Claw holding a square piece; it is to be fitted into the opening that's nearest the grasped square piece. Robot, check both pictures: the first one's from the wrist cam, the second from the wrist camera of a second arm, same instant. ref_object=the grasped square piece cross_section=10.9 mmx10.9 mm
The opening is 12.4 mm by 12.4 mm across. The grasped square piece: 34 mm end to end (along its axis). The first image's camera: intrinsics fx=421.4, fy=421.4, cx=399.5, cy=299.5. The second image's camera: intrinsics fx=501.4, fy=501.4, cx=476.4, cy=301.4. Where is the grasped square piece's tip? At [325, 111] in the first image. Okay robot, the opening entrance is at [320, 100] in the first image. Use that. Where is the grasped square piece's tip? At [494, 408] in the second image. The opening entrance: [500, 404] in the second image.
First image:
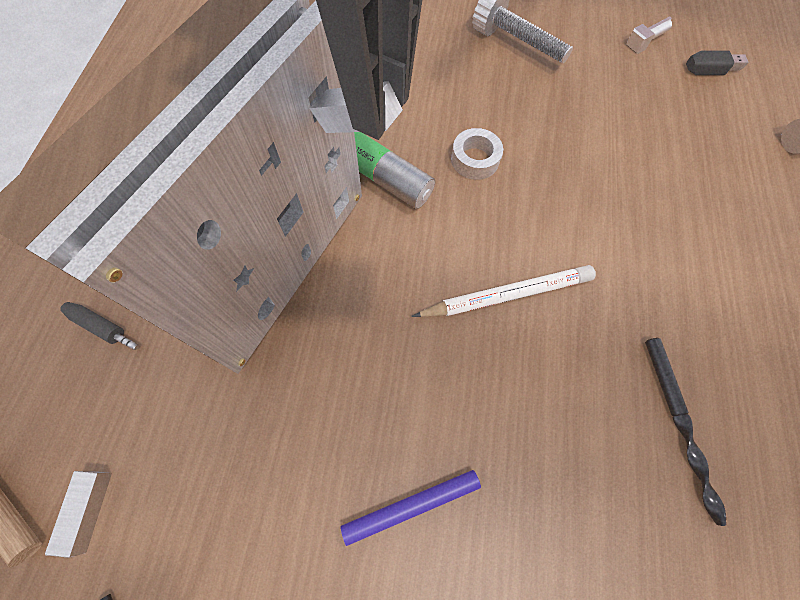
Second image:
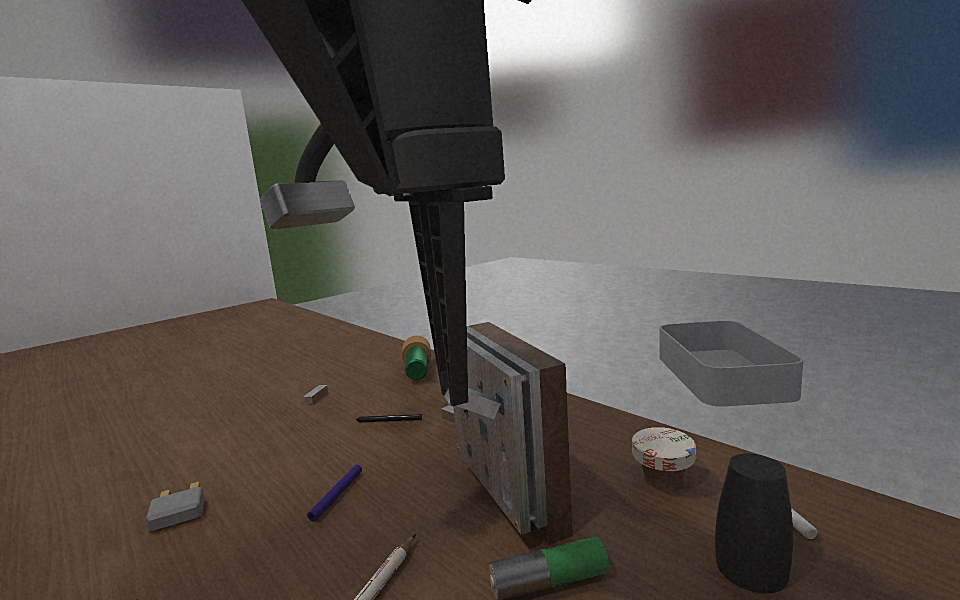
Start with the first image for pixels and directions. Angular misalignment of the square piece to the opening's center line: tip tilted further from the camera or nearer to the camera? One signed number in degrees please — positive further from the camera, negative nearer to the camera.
+27
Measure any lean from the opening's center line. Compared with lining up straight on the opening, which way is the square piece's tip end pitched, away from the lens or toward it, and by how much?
Away from the lens, 27°
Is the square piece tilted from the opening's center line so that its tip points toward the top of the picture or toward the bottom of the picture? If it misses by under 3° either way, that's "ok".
down
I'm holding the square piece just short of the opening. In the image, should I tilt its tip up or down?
Up
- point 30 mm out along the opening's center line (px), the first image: [388, 129]
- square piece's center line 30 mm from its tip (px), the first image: [379, 107]
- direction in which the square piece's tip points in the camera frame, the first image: [-0.73, -0.24, 0.64]
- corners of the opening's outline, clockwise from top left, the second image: [495, 392], [503, 399], [504, 417], [496, 409]
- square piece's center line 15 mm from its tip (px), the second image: [475, 401]
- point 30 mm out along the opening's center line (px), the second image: [456, 415]
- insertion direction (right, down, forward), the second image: [0.92, -0.16, 0.36]
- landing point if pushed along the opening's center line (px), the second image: [499, 407]
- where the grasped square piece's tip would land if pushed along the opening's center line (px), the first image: [318, 108]
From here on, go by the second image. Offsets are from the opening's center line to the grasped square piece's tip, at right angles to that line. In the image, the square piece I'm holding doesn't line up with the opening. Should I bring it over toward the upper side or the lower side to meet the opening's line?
upper
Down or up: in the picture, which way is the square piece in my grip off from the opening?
down
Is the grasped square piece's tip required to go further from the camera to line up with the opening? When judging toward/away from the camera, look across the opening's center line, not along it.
no
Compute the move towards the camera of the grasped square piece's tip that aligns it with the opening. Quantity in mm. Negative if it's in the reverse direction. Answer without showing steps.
+2.8
